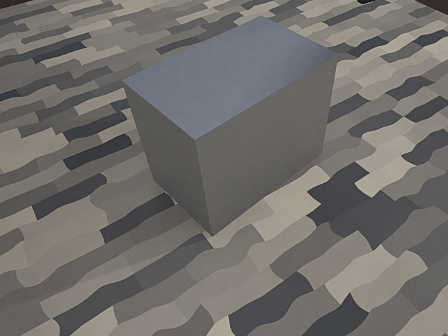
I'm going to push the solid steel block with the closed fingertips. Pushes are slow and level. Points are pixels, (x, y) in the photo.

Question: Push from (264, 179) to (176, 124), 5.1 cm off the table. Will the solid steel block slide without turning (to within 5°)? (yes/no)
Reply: no
